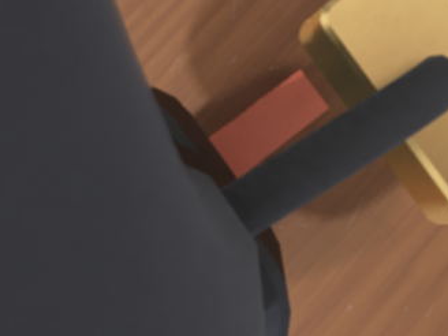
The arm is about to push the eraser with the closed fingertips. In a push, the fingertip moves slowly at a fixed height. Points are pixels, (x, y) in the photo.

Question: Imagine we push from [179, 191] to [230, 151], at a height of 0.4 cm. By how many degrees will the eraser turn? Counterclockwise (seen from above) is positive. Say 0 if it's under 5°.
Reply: 0
